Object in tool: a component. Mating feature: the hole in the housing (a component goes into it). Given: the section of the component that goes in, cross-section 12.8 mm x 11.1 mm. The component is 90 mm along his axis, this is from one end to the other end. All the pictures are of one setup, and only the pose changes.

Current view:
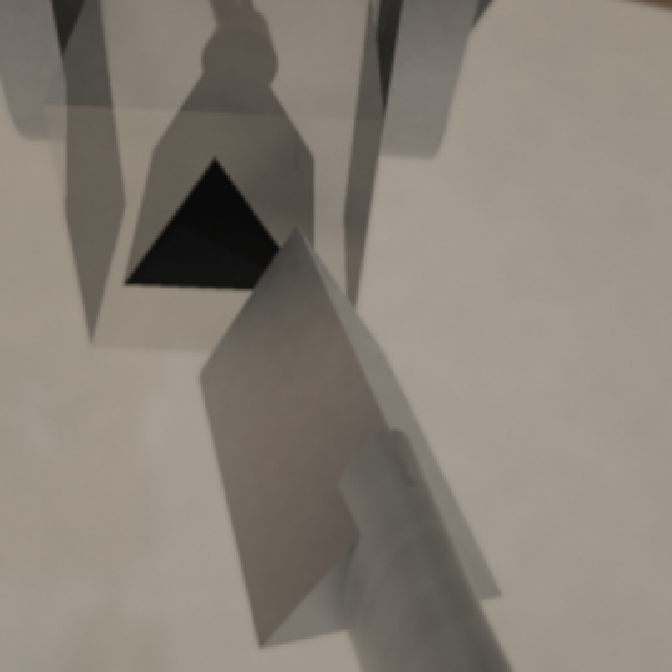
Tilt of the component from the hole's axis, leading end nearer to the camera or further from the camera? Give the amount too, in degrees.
further, 8.6 degrees
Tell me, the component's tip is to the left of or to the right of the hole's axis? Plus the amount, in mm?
right, 5 mm

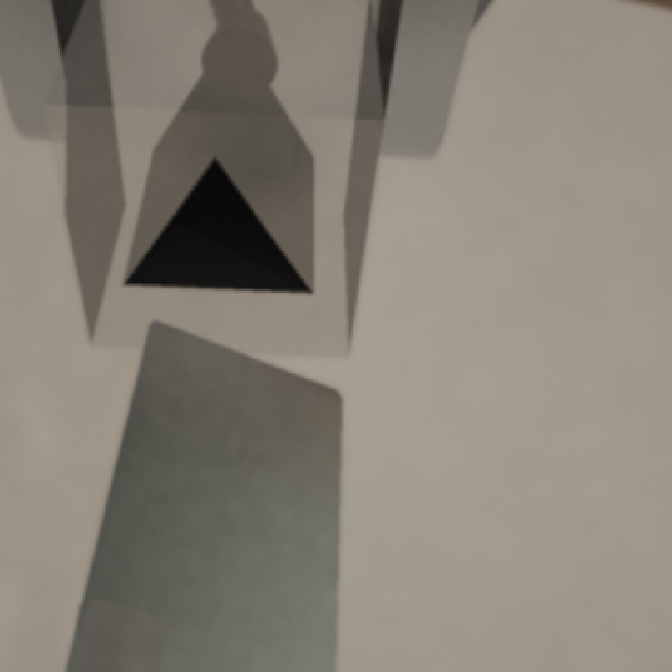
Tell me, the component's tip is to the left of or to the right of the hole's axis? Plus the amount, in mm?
right, 1 mm

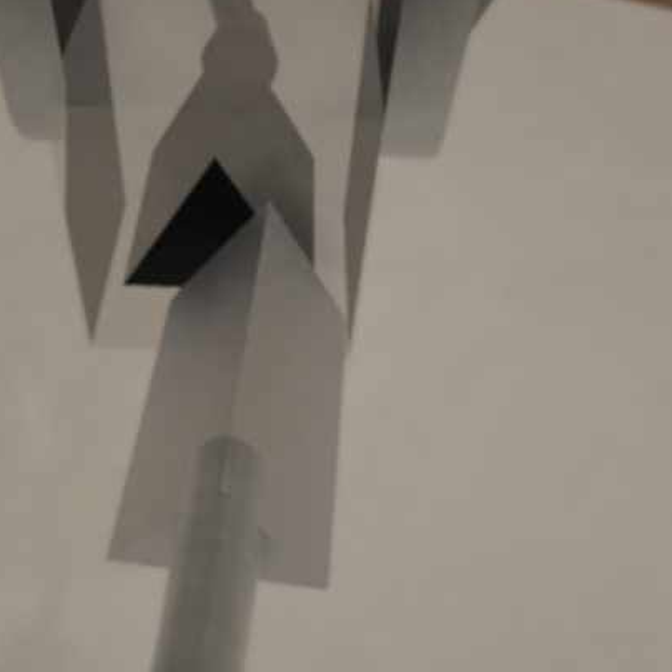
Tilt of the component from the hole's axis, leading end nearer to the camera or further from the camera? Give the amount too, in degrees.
nearer, 5.1 degrees
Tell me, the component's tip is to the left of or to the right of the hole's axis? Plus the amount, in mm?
right, 3 mm

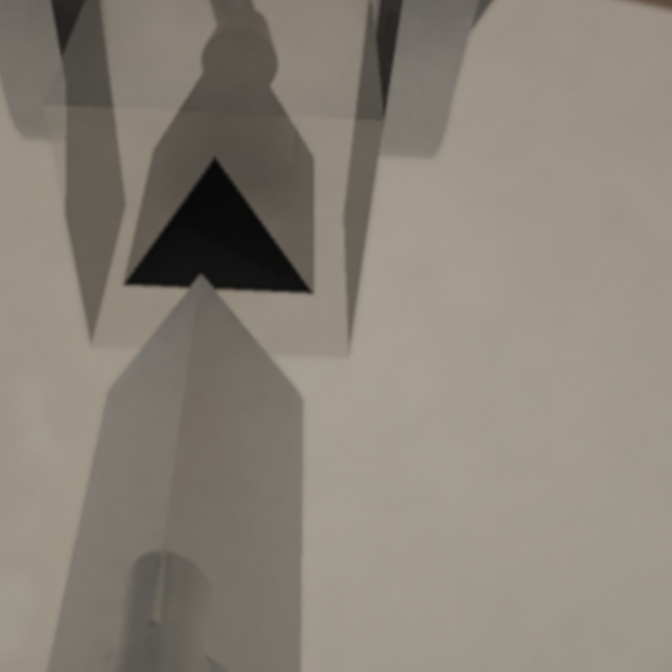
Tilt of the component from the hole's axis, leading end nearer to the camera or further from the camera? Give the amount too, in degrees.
0.0 degrees
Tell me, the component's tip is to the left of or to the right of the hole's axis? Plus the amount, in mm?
0 mm

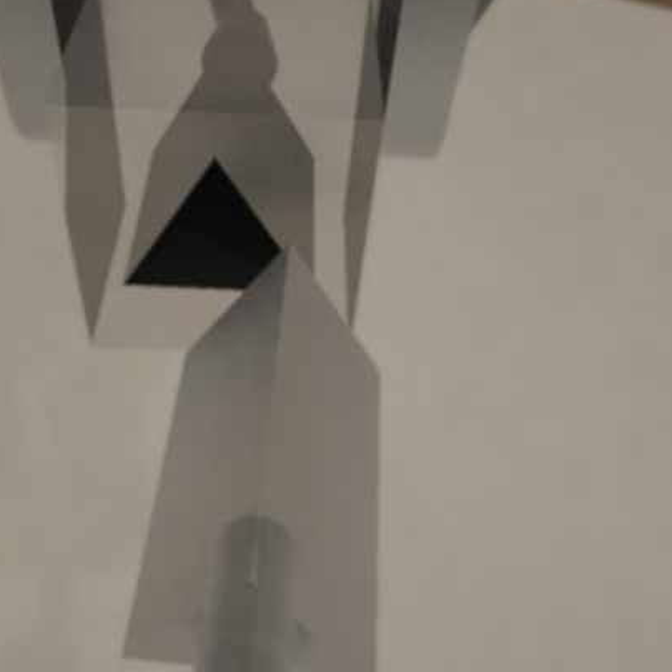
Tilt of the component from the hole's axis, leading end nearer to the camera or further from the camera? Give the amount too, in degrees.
nearer, 2.3 degrees
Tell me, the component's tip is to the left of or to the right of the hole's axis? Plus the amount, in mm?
right, 5 mm

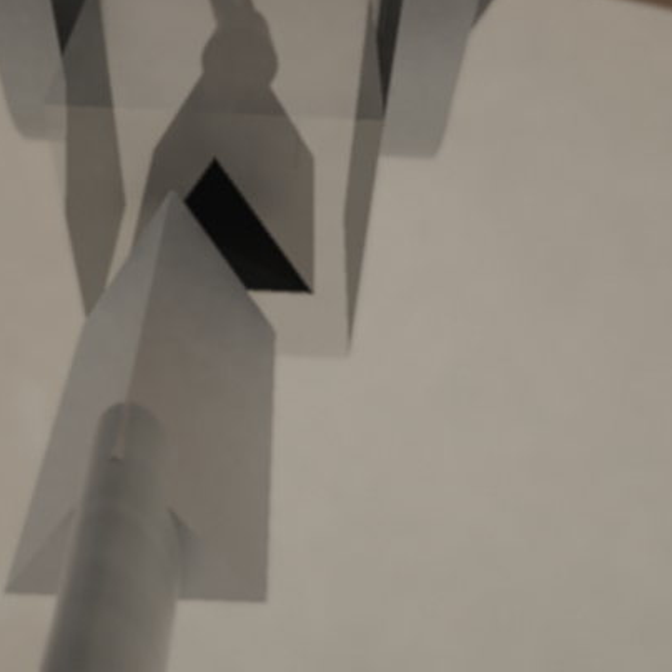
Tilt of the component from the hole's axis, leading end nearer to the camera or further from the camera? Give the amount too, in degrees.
further, 5.5 degrees
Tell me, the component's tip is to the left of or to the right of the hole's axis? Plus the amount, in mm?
left, 2 mm

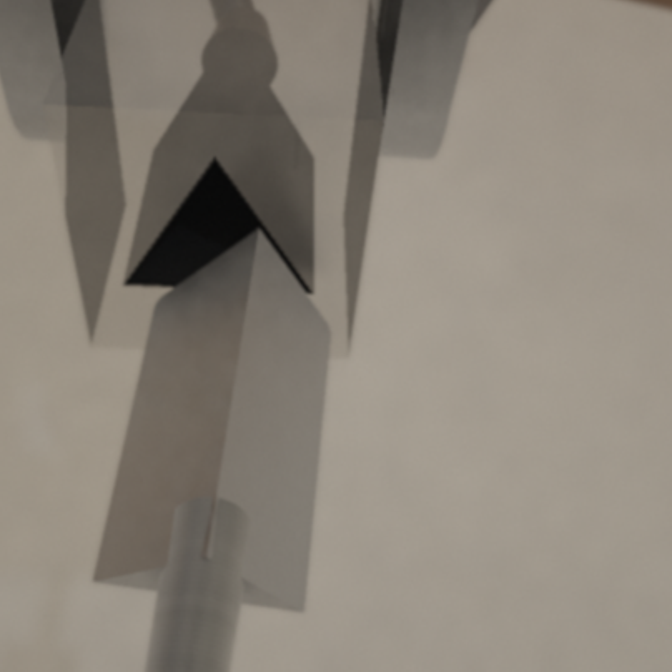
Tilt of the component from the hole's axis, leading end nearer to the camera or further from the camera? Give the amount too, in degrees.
nearer, 13.7 degrees
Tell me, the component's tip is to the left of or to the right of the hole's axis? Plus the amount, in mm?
right, 2 mm
